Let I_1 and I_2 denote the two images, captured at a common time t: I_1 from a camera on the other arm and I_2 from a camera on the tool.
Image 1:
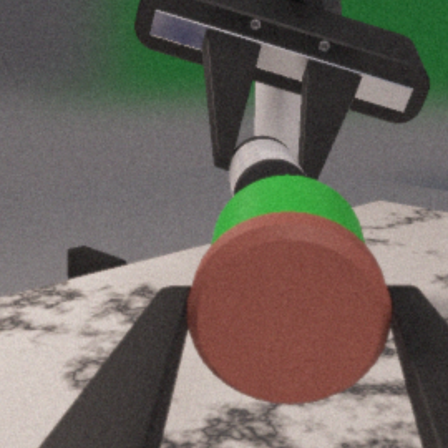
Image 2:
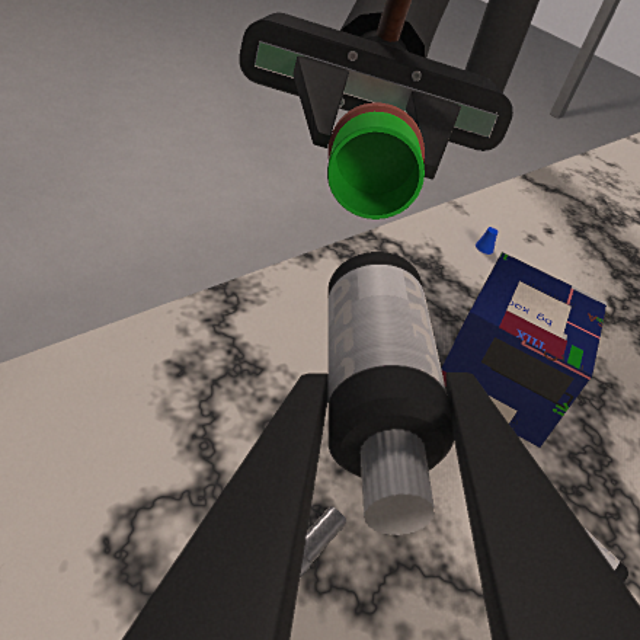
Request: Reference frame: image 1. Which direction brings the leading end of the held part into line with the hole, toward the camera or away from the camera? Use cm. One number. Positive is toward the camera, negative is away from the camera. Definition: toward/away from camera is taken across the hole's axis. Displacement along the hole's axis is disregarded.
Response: 1.09
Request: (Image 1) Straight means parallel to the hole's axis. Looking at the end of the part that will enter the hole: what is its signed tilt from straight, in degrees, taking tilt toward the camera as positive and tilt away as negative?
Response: 7°
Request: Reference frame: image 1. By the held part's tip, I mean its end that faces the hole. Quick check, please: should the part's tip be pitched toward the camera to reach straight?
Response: No
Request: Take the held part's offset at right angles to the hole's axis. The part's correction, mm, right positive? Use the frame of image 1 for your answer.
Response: 3.1 mm
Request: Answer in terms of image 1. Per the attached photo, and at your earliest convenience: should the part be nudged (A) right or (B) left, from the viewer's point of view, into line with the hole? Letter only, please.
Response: A
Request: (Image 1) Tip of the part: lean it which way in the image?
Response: Left
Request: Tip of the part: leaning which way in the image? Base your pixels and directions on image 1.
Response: Right
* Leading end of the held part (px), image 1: [274, 203]
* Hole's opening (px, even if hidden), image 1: [287, 245]
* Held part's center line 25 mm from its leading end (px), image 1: [266, 182]
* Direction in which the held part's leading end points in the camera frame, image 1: [0.09, 0.16, -0.98]
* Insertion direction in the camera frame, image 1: [-0.03, 0.28, -0.96]
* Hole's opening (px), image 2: [375, 175]
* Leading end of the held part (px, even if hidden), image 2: [374, 285]
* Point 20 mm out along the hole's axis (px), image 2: [375, 198]
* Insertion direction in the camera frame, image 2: [0.03, -0.43, 0.90]
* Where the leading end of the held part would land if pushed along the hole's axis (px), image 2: [376, 209]
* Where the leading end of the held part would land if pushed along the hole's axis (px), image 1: [271, 294]
